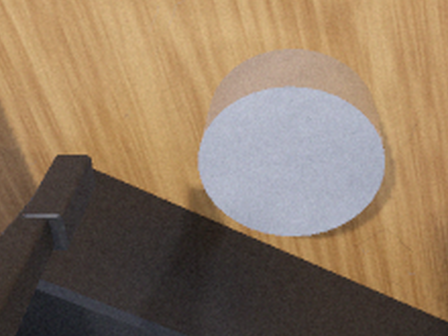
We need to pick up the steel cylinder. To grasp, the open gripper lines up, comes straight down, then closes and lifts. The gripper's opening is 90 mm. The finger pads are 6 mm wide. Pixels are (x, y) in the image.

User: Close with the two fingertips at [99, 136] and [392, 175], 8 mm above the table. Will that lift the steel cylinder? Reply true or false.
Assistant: true
